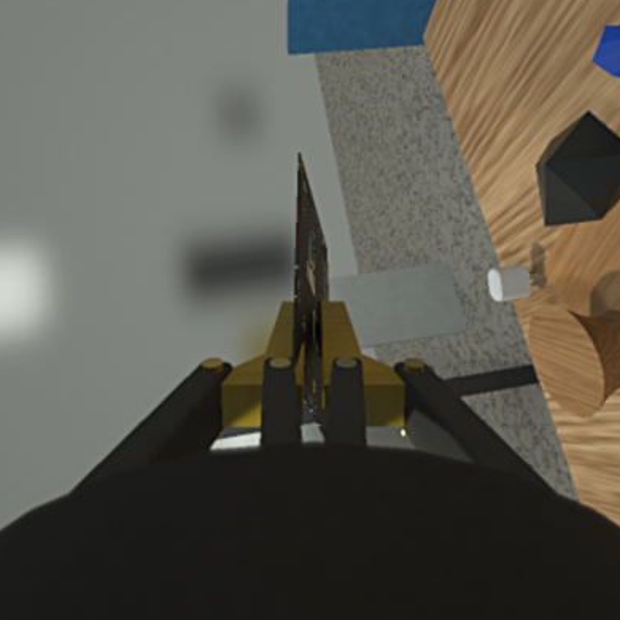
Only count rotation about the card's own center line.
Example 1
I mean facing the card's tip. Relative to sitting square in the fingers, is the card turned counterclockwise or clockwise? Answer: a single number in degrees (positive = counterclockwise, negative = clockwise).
-12
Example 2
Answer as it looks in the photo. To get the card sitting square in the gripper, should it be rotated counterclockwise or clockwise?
clockwise
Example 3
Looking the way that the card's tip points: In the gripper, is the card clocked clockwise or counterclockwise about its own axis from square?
counterclockwise
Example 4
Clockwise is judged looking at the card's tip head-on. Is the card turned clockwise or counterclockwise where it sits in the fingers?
clockwise
